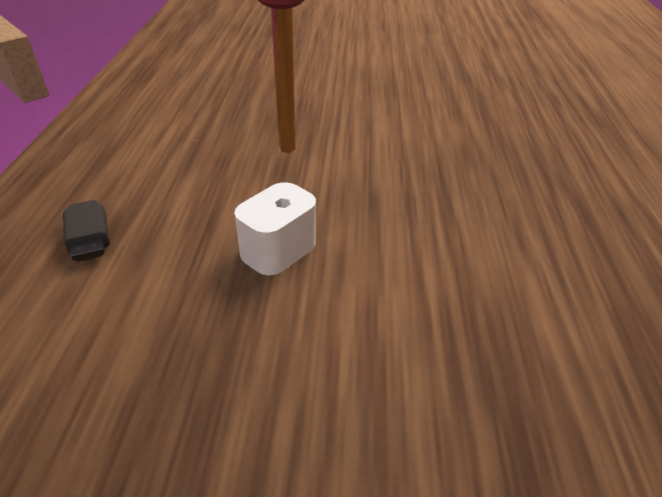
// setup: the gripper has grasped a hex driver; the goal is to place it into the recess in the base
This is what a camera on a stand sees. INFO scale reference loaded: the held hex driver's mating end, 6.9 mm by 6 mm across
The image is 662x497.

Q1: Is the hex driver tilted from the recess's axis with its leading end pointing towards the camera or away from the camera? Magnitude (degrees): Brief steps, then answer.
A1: If it were straight, the hex driver would be seen about 59° from end-on
It's seen about 48° from end-on
Its back end leans 59 - 48 = 11° towards the camera, so its leading end points away from the camera
=> Away, 11°
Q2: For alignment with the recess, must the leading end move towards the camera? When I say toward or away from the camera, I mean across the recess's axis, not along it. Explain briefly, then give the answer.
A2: Leading end at [287, 148], recess at [282, 203]
Gap along the axis ≈ 30.4 mm
Pushed straight in, it lands at [289, 206]
Its miss has a component of 3.8 px towards the camera
Scale that way ≈ 1.34 px/mm
Offset = 3.8 / 1.34 = 2.8 mm
=> No
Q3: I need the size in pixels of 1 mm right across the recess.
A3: 2.2
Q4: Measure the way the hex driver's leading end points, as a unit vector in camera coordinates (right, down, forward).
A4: [-0.04, 0.60, 0.80]
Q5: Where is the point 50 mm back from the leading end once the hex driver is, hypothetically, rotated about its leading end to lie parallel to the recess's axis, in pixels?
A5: [282, 23]
